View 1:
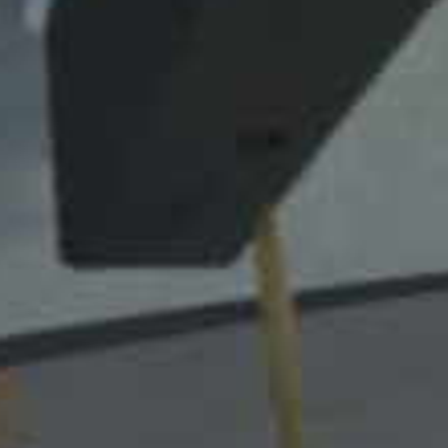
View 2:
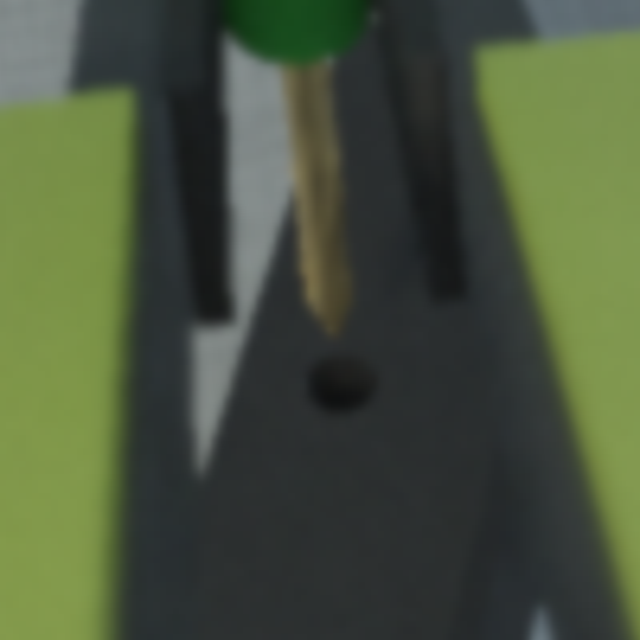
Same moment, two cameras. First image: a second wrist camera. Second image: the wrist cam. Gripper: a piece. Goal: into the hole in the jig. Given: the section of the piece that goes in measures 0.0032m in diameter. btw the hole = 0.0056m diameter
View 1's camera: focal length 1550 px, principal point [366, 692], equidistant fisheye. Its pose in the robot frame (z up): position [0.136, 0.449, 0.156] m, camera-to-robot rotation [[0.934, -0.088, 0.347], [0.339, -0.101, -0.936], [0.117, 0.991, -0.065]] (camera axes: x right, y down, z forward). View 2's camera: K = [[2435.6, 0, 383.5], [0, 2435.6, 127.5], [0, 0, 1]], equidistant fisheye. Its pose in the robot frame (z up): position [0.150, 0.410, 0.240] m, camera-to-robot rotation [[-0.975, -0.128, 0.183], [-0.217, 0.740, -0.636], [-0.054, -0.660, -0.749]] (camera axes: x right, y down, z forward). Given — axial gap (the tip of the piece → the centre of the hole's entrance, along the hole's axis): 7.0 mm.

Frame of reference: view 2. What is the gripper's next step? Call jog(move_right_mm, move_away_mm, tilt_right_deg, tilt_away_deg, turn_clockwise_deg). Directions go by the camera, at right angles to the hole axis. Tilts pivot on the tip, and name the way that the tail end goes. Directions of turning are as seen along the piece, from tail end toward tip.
jog(0.0, 0.8, 0, 1, 0)
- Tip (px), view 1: [264, 200]
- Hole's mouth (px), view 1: [258, 142]
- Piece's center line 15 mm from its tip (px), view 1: [279, 337]
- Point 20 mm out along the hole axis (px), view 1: [277, 321]
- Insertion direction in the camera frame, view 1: [-0.12, -0.99, 0.06]
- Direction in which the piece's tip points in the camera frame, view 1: [-0.12, -0.99, 0.07]
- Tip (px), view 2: [335, 337]
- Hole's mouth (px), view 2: [341, 383]
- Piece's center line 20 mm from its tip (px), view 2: [315, 164]
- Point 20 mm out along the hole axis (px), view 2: [321, 218]
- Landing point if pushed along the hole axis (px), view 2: [341, 391]
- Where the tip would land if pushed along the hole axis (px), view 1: [257, 139]
